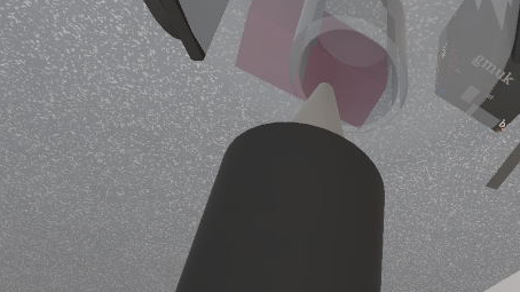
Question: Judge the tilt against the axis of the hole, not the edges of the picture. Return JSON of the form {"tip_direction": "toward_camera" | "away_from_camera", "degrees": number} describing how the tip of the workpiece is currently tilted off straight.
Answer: {"tip_direction": "toward_camera", "degrees": 3}

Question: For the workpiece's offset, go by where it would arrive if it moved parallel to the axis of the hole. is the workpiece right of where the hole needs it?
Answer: no

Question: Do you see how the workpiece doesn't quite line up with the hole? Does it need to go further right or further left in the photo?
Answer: It needs to go further right.

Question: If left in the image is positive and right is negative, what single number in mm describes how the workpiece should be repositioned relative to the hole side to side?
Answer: -3.0 mm
